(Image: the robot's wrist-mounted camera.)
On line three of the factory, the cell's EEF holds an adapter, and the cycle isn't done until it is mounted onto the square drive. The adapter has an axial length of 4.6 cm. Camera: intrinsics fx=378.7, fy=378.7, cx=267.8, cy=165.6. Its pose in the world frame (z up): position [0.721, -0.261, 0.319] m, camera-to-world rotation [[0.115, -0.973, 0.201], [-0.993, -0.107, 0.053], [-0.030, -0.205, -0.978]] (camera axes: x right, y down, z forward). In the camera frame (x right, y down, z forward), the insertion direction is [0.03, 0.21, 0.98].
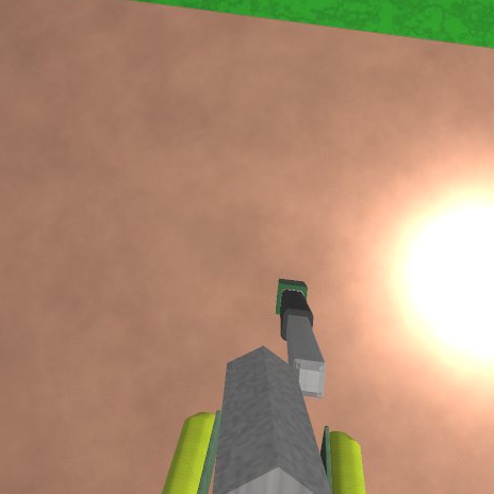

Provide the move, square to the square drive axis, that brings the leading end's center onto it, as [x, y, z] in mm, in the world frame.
[0.7, -13.7, 0.0]

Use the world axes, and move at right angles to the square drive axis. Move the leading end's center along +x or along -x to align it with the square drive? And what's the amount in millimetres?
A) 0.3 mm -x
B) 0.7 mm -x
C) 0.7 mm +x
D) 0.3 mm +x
C

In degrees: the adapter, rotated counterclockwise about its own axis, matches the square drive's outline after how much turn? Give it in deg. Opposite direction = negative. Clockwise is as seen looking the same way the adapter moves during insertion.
0

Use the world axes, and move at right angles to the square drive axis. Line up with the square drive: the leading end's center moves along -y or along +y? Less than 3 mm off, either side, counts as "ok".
-y

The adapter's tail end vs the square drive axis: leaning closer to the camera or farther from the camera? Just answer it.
farther

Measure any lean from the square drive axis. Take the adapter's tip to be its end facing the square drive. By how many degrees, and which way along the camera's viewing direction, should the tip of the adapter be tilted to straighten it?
7° away from the camera

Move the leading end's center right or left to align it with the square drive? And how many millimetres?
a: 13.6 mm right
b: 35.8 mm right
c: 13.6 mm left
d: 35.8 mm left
a

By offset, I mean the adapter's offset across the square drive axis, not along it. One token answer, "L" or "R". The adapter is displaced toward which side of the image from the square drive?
L

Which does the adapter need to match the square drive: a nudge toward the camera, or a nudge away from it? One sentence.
It needs a nudge away from the camera.

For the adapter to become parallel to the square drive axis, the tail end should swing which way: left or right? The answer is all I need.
left

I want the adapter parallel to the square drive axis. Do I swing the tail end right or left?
left
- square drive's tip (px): x=308, y=380
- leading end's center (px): x=259, y=386
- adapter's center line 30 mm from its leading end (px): x=264, y=465
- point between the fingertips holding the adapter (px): x=271, y=431
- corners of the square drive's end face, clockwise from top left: x=296, y=364, x=323, y=367, x=321, y=397, x=293, y=393
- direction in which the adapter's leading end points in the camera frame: [-0.06, 0.09, 0.99]
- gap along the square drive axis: 7.5 mm
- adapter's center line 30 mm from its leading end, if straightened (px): x=250, y=444
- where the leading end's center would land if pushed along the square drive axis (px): x=260, y=376
